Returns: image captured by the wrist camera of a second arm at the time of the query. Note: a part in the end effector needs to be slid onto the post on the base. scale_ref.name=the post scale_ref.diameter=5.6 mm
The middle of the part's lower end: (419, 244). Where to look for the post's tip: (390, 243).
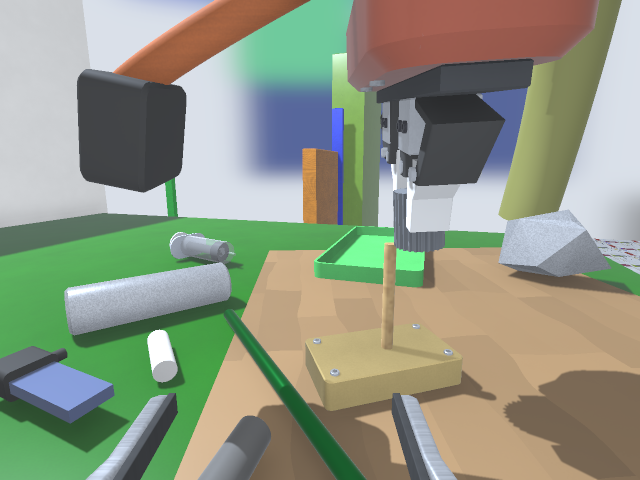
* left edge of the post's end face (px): (384, 243)
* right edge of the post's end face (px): (396, 243)
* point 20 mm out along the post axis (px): (392, 200)
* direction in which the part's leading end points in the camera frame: [0.08, 0.97, 0.25]
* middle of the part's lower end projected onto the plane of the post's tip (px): (418, 250)
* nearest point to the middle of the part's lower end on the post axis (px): (390, 238)

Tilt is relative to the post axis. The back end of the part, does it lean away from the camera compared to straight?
No

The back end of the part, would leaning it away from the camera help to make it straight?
Yes

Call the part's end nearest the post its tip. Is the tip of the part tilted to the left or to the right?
The tip is tilted to the right.

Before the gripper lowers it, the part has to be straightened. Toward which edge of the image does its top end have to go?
Right

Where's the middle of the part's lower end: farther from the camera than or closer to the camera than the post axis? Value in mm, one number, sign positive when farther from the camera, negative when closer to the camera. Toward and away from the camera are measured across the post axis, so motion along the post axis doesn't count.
-9.6
